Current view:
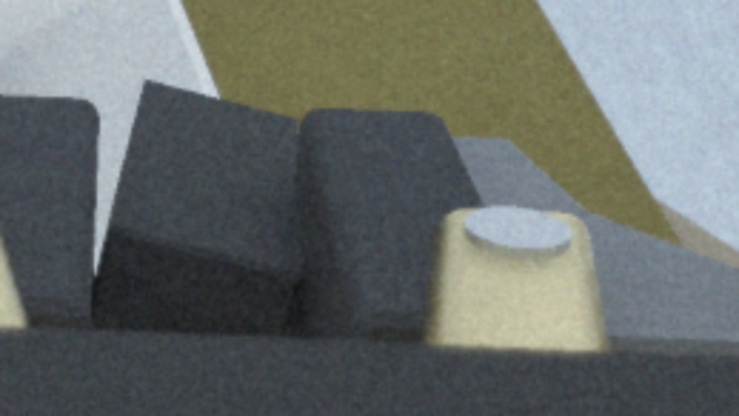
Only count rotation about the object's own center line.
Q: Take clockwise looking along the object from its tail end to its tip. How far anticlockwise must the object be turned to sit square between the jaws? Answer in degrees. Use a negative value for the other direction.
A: 12
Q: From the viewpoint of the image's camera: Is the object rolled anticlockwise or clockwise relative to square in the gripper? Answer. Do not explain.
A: Clockwise
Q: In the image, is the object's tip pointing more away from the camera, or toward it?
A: Away
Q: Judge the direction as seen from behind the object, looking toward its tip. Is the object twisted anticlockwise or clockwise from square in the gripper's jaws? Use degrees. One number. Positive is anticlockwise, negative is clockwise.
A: -12
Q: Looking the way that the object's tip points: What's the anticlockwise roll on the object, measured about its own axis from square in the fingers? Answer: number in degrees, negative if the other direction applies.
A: -12
